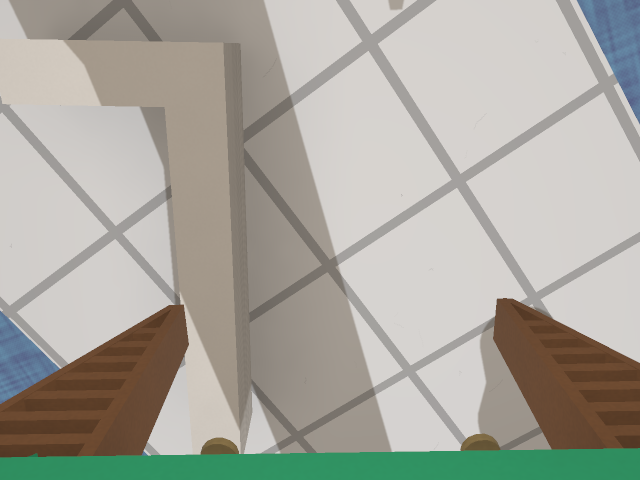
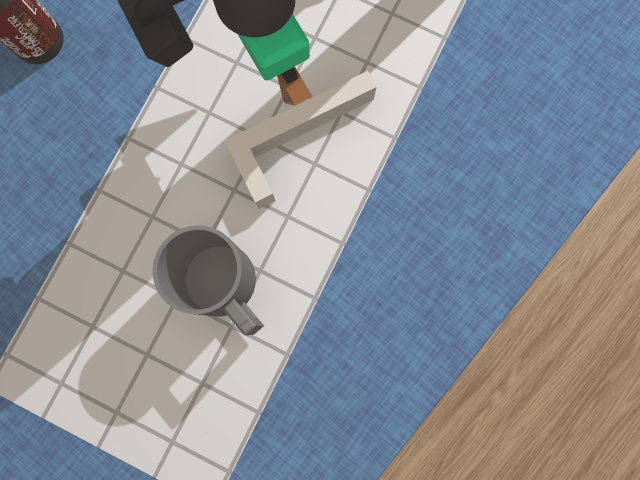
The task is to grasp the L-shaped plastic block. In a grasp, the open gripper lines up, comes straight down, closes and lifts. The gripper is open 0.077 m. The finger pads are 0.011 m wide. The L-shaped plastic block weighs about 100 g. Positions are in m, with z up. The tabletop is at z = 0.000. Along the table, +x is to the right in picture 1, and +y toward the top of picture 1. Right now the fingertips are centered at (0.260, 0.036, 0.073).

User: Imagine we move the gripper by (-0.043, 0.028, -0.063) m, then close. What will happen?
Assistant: It's held firmly, and lifts cleanly.

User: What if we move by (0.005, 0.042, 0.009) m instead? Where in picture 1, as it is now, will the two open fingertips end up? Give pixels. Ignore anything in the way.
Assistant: (181, 167) and (554, 157)

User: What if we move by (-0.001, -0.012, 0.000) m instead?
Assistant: (186, 366) and (485, 361)

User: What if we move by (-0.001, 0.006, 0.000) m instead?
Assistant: (181, 304) and (494, 298)
